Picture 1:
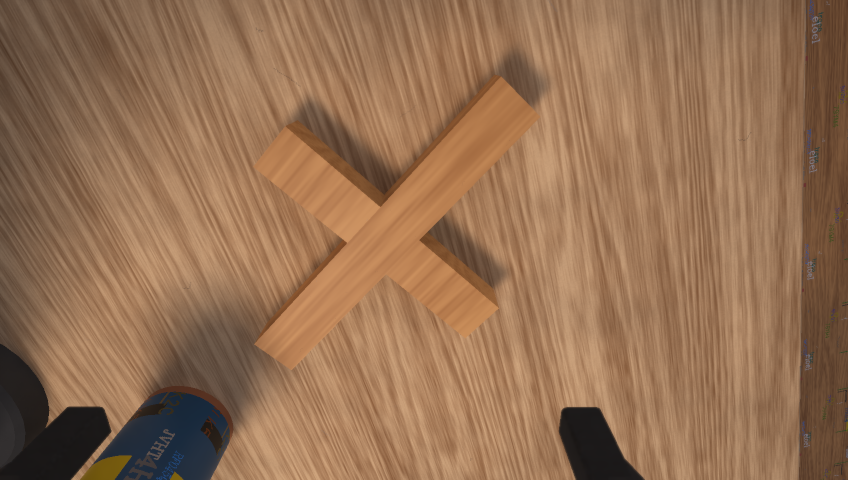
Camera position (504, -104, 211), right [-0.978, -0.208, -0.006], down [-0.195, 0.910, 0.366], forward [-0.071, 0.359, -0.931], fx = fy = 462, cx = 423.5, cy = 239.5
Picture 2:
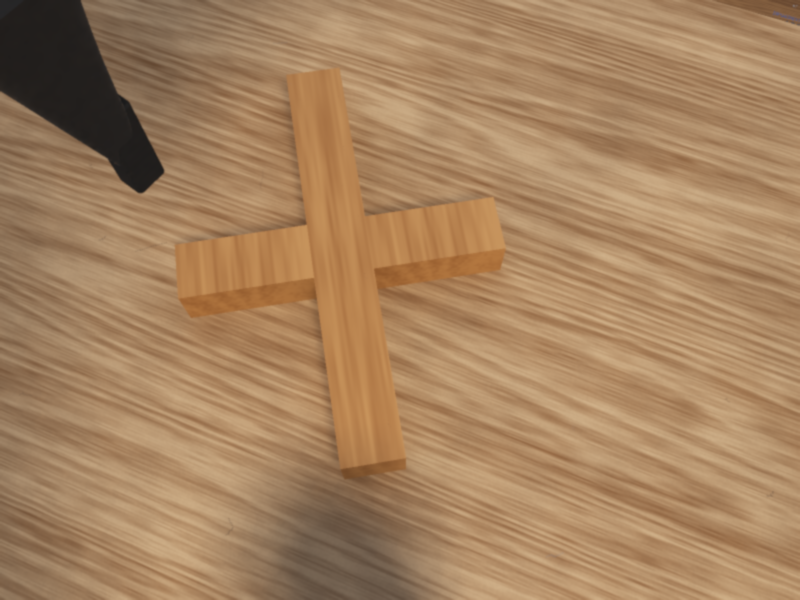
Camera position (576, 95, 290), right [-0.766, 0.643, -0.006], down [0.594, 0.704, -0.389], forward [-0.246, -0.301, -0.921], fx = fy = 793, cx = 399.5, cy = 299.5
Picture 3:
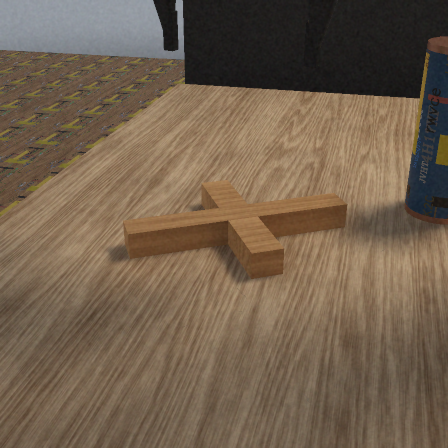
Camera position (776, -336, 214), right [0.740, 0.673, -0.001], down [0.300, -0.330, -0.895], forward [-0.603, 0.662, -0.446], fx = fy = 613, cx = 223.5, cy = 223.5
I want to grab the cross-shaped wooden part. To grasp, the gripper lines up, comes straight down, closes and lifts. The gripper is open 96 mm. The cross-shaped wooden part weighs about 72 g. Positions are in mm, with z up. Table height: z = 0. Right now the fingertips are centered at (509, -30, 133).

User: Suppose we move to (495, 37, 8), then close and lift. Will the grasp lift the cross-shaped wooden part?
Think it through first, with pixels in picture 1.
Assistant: Open fingertips: (294, 347) and (479, 347)
Their height above the table: 8 mm
Way in: a finger hits the cross-shaped wooden part at (287, 365).
Answer: No
